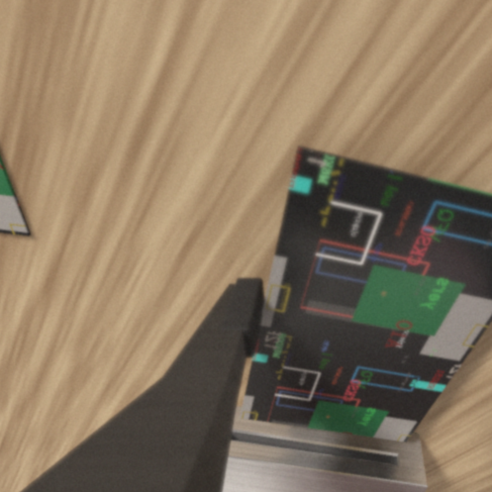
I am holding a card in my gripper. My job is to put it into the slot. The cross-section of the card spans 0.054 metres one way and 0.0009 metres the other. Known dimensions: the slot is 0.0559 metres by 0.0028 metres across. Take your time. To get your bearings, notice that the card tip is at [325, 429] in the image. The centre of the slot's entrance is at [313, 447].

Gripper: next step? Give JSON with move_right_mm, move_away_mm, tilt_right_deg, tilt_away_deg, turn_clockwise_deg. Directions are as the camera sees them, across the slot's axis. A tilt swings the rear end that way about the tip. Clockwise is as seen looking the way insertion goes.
{"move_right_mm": -2.5, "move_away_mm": -0.9, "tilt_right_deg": -7, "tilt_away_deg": 0, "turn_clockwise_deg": 4}
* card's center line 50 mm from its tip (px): [377, 317]
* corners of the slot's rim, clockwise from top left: [230, 430], [397, 455], [398, 464], [227, 438]
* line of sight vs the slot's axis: 30°
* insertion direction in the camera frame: [-0.13, 0.83, 0.54]
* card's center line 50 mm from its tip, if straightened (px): [353, 311]
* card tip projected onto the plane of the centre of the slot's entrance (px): [321, 446]
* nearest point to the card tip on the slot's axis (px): [317, 430]
